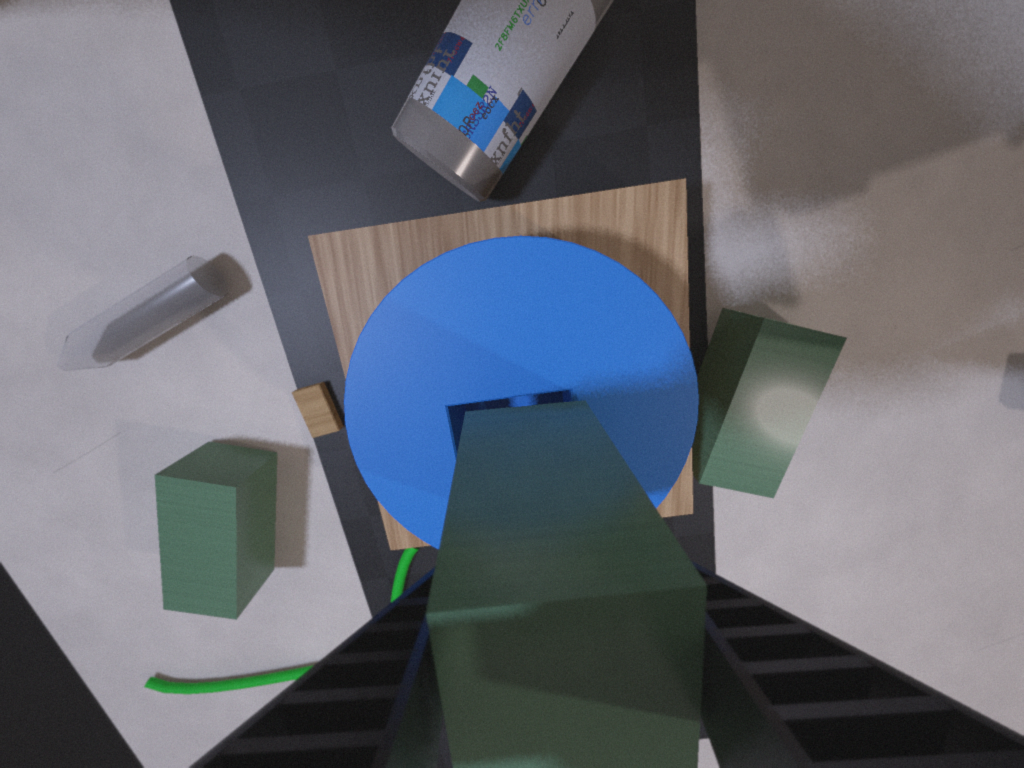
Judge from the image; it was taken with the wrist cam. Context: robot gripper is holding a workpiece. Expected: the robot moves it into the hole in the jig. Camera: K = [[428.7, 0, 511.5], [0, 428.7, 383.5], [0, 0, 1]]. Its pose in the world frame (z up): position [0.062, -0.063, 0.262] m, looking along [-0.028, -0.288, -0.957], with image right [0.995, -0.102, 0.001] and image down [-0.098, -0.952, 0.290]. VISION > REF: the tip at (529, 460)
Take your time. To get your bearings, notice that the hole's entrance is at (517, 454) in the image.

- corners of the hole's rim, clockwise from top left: (447, 406), (570, 390), (582, 499), (468, 513)
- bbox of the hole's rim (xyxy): [447, 390, 582, 513]
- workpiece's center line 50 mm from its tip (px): (547, 556)
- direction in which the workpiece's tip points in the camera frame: [-0.04, -0.27, 0.96]
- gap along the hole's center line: 3.3 mm
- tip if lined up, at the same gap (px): (517, 459)
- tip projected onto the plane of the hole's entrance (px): (529, 456)
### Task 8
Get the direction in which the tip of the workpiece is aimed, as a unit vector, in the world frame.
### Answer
[-0.04, -0.01, -1.00]
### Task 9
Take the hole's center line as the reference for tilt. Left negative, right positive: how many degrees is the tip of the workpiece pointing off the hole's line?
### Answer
-2°
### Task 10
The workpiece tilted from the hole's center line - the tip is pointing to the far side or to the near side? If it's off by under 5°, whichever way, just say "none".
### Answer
none
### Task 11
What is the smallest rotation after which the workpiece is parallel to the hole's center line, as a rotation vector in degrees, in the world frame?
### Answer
[1, -2, 0]
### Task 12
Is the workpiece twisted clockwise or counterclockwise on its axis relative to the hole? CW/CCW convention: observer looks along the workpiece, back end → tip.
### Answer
clockwise
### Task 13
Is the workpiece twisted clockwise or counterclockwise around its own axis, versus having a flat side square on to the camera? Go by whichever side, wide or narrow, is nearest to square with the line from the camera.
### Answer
clockwise
